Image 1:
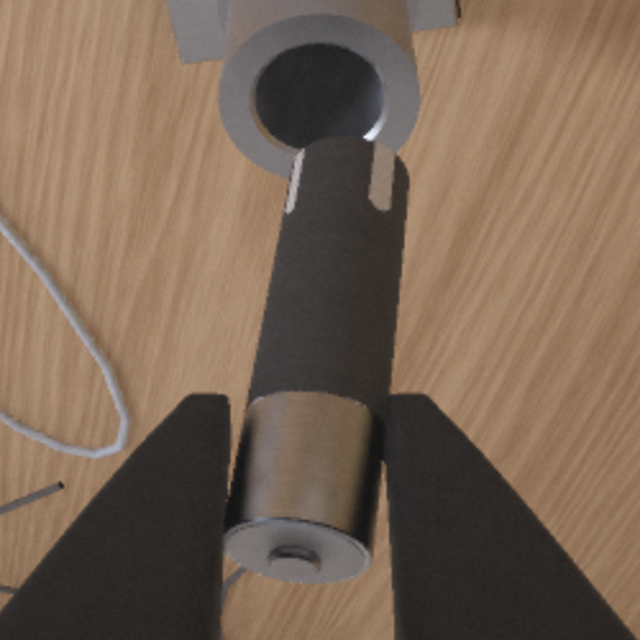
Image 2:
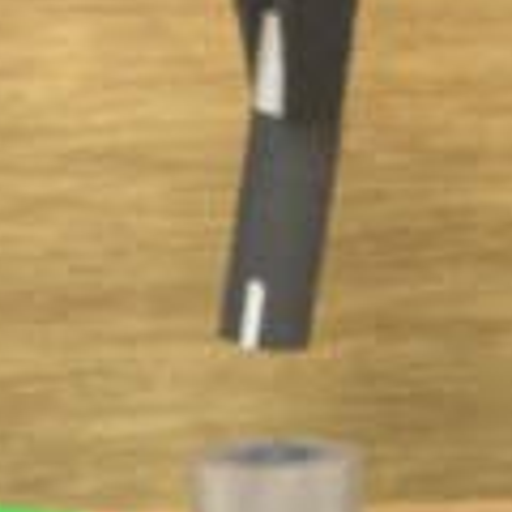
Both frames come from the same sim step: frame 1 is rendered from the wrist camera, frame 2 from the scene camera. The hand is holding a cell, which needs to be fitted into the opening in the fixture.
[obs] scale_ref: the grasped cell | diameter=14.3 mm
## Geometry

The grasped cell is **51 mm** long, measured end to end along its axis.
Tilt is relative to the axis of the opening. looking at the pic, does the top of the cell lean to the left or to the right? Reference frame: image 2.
right

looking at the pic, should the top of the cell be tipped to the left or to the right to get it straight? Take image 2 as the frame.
left

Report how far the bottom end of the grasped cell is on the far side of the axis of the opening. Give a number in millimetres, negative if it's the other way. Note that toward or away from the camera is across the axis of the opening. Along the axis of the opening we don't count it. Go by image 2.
3.4

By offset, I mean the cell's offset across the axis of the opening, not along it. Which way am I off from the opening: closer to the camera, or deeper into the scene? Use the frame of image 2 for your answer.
Deeper into the scene.

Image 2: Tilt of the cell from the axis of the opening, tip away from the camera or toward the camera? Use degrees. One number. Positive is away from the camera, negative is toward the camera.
5.2

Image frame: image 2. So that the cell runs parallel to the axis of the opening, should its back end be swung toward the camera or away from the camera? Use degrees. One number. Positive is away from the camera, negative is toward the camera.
5.2
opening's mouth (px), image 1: (319, 102)
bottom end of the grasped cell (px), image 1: (350, 176)
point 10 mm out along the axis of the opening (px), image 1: (320, 146)
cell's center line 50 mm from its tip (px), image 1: (295, 555)
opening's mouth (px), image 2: (275, 452)
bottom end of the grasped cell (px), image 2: (263, 341)
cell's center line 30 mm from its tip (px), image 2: (292, 150)
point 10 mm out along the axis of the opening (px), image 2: (273, 388)
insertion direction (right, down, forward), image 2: [0.03, 0.98, 0.17]
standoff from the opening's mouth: 16.9 mm
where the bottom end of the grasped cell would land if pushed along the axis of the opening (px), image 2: (267, 448)
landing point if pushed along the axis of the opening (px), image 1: (346, 99)
